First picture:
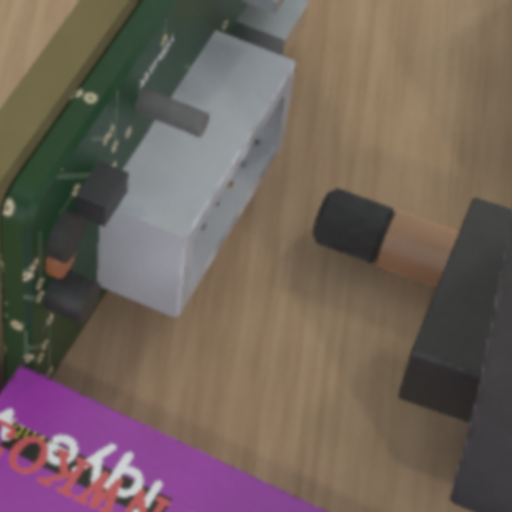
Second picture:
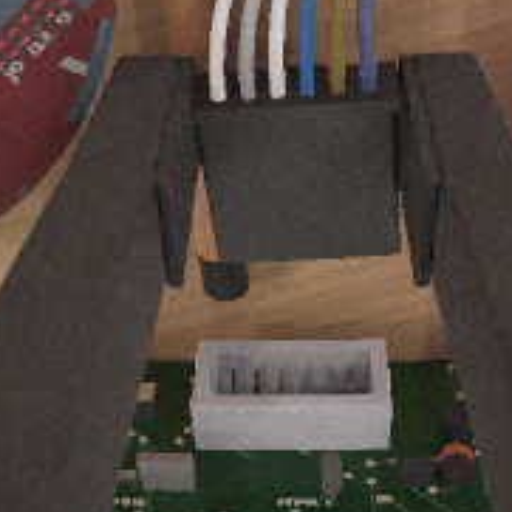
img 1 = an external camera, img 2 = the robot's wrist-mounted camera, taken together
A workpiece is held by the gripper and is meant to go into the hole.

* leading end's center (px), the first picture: (435, 296)
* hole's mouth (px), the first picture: (237, 190)
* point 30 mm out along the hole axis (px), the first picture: (446, 274)
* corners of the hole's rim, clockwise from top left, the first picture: (286, 90), (277, 146), (188, 291), (194, 237)
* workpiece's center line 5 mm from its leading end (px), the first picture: (472, 308)
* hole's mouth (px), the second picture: (291, 371)
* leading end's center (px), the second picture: (310, 239)
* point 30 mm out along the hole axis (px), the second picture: (287, 241)
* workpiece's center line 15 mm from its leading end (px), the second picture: (301, 160)
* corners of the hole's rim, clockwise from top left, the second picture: (212, 349), (370, 348), (374, 394), (207, 394)
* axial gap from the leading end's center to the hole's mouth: 30 mm
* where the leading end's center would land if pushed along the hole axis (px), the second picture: (311, 369)
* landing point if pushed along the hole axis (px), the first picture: (226, 210)
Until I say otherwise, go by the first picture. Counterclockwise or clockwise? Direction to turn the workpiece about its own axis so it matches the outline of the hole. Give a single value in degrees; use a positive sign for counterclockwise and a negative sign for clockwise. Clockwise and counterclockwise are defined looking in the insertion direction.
2
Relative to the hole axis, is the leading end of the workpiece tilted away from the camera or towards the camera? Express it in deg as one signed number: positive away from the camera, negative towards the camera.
-3
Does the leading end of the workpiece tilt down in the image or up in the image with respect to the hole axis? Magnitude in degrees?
down, 4°
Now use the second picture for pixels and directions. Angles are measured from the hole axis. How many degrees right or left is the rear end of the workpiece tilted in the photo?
5° left.
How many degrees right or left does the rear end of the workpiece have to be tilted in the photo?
5° right.
